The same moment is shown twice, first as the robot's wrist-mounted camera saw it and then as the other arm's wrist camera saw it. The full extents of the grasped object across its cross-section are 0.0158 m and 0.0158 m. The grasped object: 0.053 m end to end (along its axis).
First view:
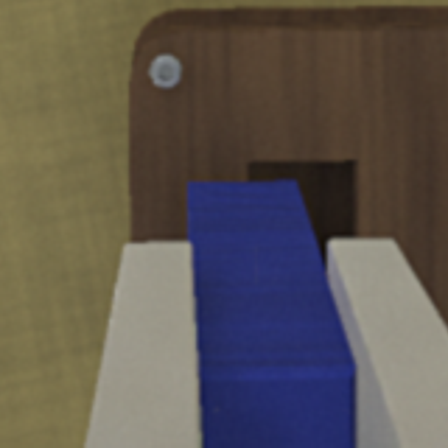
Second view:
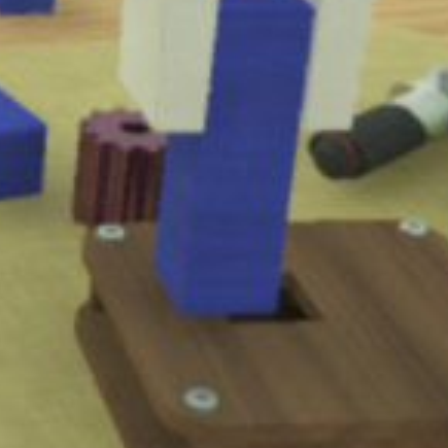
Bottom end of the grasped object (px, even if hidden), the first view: (241, 234)
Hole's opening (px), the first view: (303, 216)
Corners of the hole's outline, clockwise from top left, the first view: (248, 161), (357, 160), (358, 270), (249, 272)
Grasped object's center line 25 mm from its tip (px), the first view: (255, 316)
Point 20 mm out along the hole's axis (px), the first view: (322, 275)
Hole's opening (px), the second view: (261, 297)
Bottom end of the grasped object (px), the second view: (212, 292)
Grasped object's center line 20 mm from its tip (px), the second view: (225, 181)
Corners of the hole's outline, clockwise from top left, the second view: (200, 274), (291, 272), (326, 321), (230, 323)
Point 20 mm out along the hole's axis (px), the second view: (276, 188)
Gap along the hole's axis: 2 mm
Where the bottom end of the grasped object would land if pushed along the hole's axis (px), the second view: (210, 303)
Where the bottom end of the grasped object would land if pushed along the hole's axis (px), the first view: (240, 228)
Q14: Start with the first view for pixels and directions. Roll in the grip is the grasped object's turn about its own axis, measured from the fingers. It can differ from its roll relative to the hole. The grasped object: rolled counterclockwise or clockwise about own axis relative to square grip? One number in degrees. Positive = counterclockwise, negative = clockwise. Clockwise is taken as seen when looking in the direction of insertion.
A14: 0
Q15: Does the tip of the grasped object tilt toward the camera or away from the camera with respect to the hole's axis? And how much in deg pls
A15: 0 degrees
